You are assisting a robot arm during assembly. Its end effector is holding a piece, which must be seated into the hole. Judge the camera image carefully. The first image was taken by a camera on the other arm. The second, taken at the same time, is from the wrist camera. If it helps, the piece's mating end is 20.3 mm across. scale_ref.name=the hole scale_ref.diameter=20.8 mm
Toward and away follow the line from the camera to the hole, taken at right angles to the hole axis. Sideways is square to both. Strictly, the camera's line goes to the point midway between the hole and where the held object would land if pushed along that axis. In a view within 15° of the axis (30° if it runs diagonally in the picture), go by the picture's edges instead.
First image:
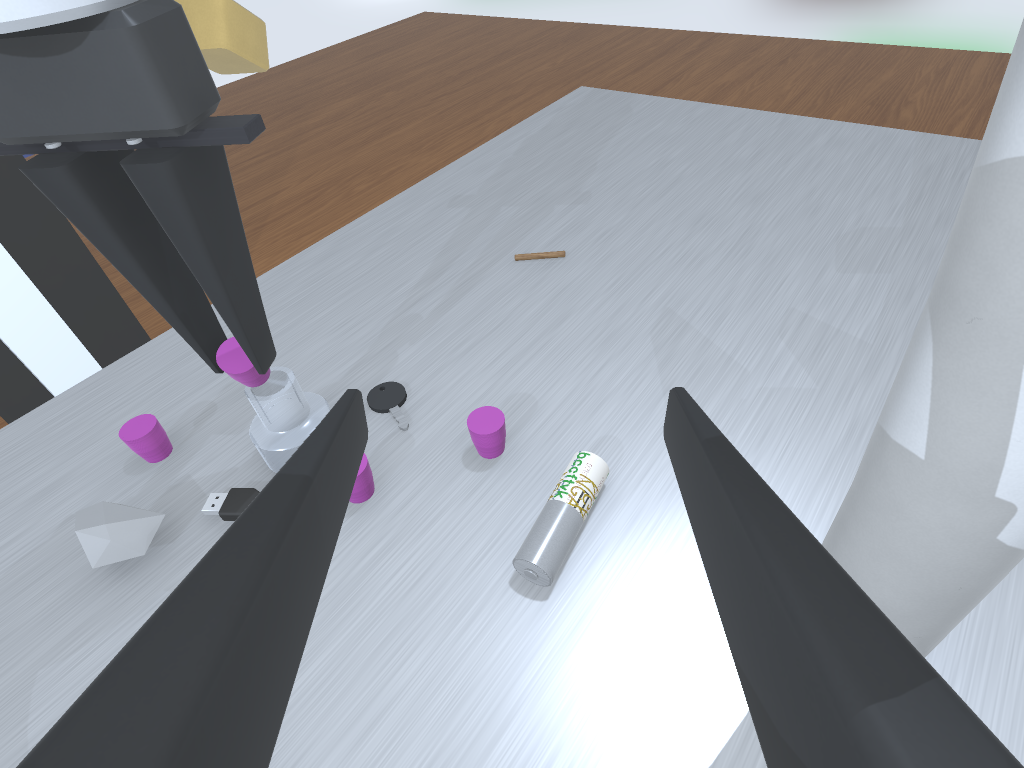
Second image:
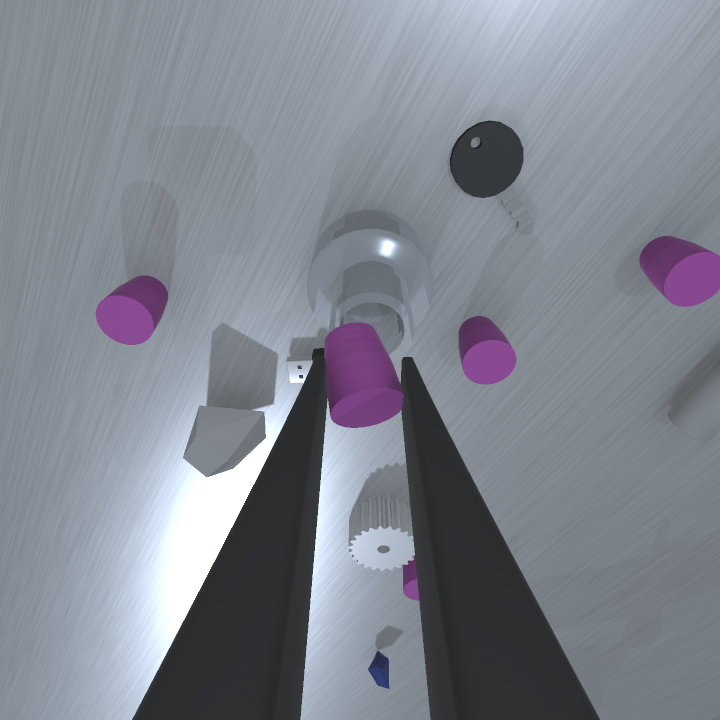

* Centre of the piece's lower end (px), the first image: [254, 373]
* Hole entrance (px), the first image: [269, 383]
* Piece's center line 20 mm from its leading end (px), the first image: [241, 358]
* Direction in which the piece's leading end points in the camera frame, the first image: [-0.07, 0.37, 0.92]
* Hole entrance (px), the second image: [371, 331]
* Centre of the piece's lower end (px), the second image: [350, 339]
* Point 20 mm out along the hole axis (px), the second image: [372, 366]
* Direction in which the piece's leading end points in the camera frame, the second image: [-0.21, -0.80, 0.56]
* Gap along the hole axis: 6.5 mm
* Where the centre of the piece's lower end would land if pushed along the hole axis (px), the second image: [351, 329]
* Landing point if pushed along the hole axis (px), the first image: [259, 381]
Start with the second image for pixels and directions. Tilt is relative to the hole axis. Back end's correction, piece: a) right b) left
b
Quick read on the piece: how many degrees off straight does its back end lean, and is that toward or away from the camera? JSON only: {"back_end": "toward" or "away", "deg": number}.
{"back_end": "away", "deg": 23}
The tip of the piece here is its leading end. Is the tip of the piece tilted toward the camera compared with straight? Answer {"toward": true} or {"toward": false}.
{"toward": true}
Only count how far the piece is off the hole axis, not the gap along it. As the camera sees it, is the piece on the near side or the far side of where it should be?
the near side
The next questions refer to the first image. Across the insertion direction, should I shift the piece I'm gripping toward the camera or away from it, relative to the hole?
I should shift it toward the camera.
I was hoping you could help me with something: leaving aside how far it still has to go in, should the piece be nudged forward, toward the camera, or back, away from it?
forward
